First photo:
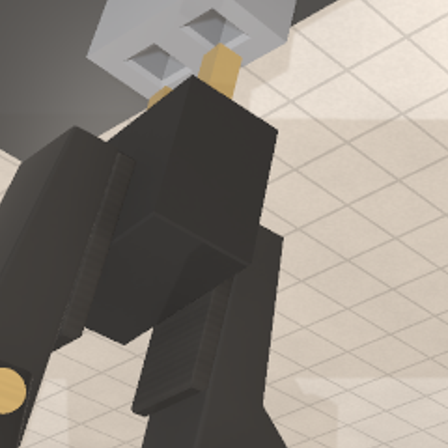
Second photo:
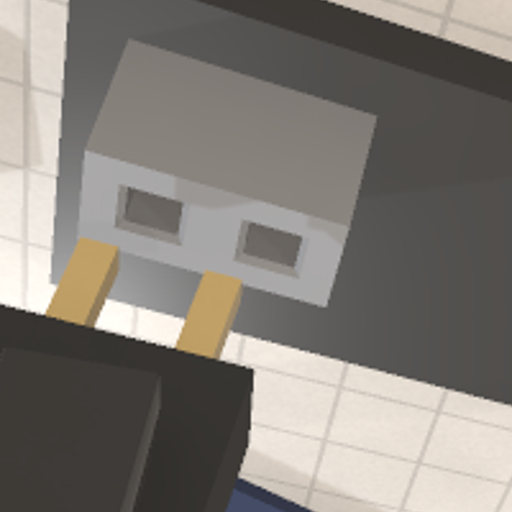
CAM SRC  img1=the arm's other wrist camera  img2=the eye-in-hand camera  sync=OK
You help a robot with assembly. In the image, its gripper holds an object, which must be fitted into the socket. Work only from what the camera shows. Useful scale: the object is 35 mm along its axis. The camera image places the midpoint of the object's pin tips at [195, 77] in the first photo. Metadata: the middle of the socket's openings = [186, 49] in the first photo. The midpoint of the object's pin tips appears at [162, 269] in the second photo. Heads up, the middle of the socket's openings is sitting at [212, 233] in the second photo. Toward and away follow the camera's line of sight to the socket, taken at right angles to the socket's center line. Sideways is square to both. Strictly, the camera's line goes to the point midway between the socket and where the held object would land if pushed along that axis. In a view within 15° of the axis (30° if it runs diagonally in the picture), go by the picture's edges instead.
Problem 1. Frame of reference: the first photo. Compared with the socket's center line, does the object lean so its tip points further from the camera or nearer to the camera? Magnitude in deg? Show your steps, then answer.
If it were straight, the object would be seen about 49° from end-on
It's seen about 46° from end-on
Its back end leans 49 - 46 = 3° nearer to the camera, so its tip points further from the camera
So: 3 degrees further
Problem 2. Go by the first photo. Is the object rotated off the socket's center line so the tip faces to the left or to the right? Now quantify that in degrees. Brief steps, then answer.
Tip at [195, 77]
30 mm back along its center line: [147, 248]
If it were straight, that would be at [144, 257]
The difference has a component of 1.1 px to the right
At about 8.85 px/mm, that's 1.1 / 8.85 = 0.1 mm
Its back end leans asin(0.1 / 30) = 0° that way
So: 0 degrees
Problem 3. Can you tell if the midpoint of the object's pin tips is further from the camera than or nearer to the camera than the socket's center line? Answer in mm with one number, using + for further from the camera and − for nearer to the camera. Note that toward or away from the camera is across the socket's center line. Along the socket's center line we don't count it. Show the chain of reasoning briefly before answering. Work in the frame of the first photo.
The first photo: tip at [195, 77], socket at [186, 49]
The second photo: tip at [162, 269], socket at [212, 233]
Let g be the gap along the axis, d the offset away from the first photo's camera, and s the offset to the right in the first photo
s ≈ 2.2 mm
In the first photo it looks 3.3 mm out along the axis: 0.75 g + 0.67 d - 0.01 s = 3.3
In the second photo it looks 5.0 mm out along the axis: 0.77 g - 0.36 d - 0.53 s = 5.0
Solving: g = 6.8 mm, d = -2.6 mm
So: -2.6
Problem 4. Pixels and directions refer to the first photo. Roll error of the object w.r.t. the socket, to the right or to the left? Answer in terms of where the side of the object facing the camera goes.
Left
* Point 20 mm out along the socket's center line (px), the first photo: [153, 158]
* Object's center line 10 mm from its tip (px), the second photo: [129, 347]
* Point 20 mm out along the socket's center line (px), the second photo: [163, 387]
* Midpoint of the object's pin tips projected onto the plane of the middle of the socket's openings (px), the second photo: [178, 219]
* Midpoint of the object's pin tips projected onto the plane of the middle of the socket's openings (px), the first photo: [205, 43]
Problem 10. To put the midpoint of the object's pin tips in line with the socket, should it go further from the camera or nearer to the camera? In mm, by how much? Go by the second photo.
0.3 mm further
